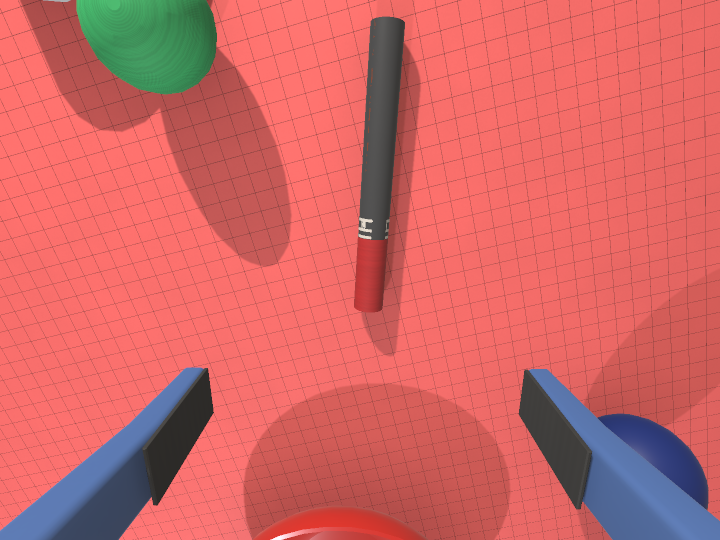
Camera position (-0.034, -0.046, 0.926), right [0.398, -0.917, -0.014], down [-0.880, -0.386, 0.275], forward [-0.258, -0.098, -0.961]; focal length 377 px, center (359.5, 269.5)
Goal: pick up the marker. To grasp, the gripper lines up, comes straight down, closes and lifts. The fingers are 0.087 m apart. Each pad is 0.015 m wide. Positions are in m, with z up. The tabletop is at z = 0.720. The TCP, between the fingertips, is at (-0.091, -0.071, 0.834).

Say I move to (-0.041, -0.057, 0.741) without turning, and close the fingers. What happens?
The fingers miss it, and close on air.

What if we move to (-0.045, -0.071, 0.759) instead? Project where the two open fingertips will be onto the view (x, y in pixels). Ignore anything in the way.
(308, 208) and (506, 207)

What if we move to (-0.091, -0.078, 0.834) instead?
(233, 398) and (541, 400)

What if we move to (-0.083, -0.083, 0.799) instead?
(285, 329) and (523, 329)

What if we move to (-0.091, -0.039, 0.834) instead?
(99, 348) and (417, 349)

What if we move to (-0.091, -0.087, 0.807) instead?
(282, 361) and (529, 362)

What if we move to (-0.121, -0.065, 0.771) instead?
(232, 357) and (421, 358)

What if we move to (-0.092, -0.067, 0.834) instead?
(194, 388) and (504, 389)
